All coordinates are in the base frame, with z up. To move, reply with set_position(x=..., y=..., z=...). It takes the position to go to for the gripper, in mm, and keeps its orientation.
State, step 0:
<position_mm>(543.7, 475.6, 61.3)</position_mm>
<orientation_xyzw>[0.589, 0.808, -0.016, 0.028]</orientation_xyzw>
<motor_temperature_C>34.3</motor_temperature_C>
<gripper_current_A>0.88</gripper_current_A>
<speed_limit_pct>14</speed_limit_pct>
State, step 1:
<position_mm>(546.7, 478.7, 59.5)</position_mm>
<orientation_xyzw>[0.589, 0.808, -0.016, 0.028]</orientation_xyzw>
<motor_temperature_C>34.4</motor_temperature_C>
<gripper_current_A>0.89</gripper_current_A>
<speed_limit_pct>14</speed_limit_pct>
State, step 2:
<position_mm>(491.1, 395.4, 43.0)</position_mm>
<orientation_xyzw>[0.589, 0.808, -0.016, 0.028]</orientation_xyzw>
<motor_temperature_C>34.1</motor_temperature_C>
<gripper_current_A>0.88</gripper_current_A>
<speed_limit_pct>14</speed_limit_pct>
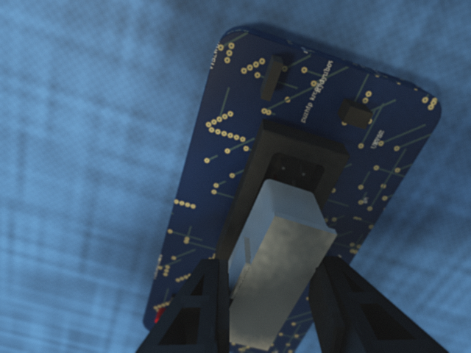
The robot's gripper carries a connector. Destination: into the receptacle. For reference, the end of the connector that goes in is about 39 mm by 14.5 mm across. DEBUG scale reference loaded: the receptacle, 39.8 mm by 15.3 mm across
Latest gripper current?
0.88 A
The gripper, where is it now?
(491.1, 395.4, 43.0)
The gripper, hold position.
set_position(x=491.1, y=395.4, z=43.0)
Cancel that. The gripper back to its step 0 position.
set_position(x=543.7, y=475.6, z=61.3)
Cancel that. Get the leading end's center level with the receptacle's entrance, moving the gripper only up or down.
set_position(x=491.1, y=395.4, z=37.3)
